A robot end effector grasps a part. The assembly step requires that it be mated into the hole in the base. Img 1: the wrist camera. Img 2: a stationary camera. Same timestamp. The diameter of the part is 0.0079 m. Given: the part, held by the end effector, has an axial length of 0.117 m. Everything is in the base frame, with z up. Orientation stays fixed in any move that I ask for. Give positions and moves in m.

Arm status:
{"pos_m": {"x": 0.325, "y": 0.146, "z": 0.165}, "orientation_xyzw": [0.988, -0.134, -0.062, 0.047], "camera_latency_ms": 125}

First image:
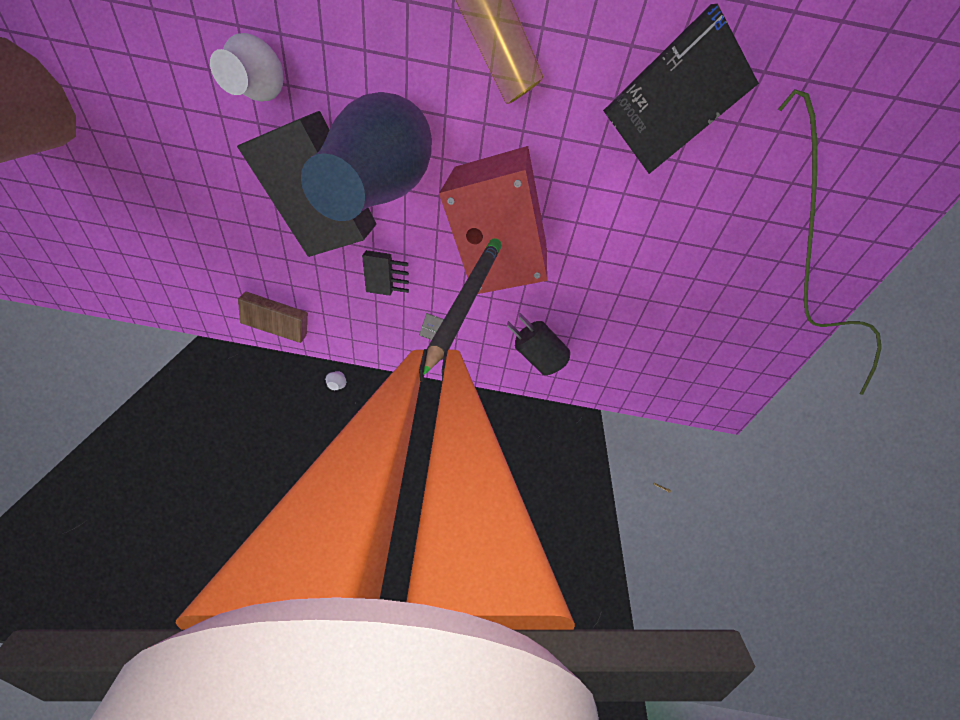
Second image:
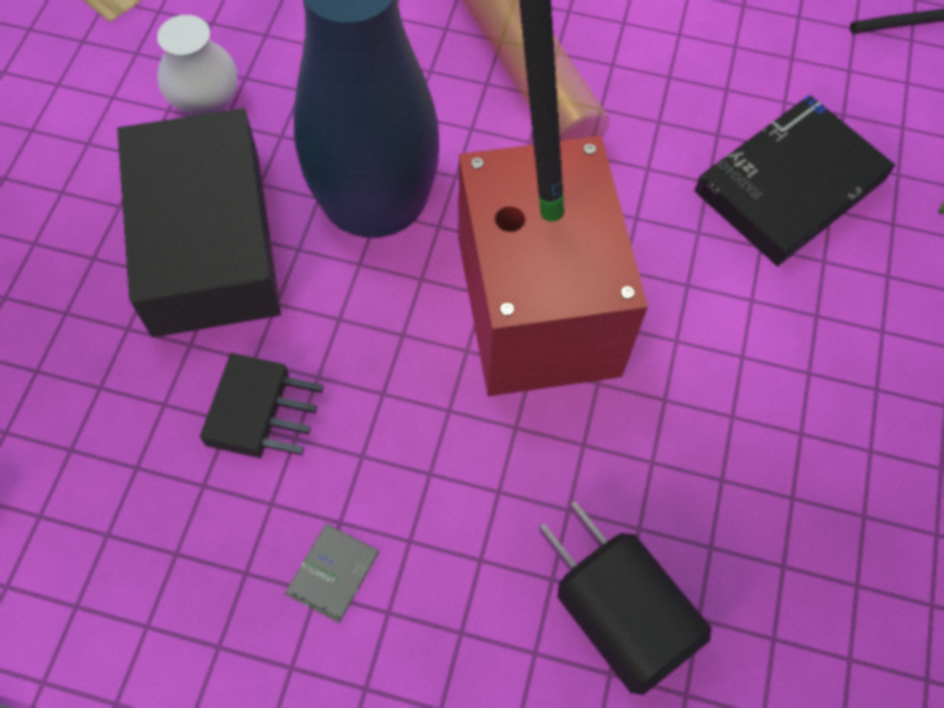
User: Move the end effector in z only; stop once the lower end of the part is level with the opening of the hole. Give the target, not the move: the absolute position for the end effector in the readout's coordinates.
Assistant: {"x": 0.325, "y": 0.146, "z": 0.158}
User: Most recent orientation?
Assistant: [0.988, -0.134, -0.062, 0.047]
